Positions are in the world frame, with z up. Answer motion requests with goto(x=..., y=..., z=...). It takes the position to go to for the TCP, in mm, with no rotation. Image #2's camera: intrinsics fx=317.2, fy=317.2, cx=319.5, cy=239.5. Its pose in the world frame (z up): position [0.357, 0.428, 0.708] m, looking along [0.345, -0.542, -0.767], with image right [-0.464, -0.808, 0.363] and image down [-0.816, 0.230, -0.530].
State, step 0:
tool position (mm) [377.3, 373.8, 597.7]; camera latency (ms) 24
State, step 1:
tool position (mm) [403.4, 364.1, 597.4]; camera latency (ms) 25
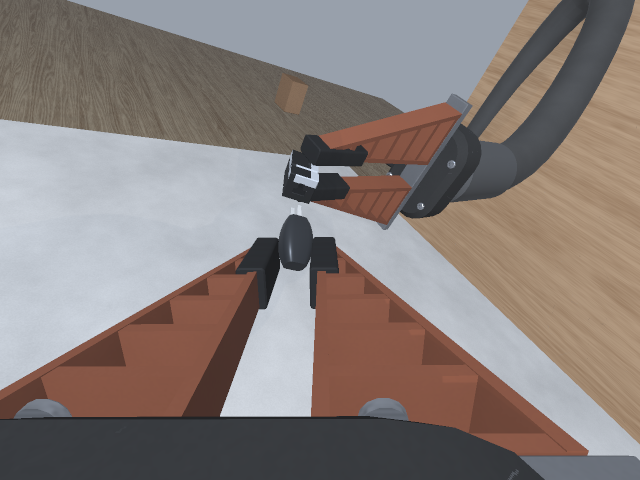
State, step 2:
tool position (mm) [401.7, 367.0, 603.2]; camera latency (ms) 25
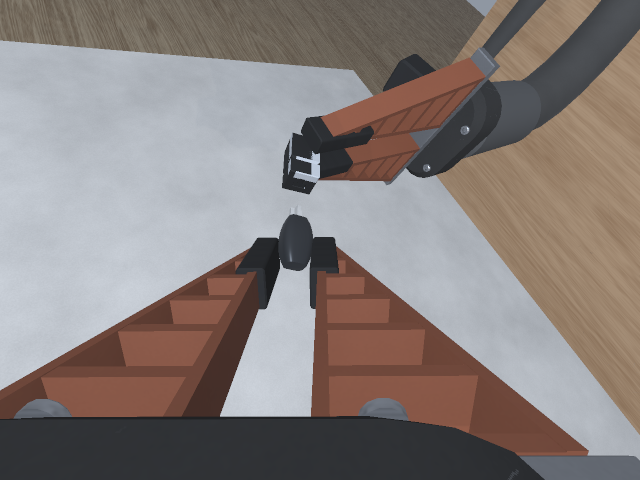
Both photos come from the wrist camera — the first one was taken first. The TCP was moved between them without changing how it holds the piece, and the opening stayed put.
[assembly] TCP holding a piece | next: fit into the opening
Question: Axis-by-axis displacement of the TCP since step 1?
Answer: [-1.7, 2.9, 5.8]
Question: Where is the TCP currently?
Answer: [401.7, 367.0, 603.2]
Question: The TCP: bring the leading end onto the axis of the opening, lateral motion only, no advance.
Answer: goto(x=401.3, y=366.6, z=605.1)
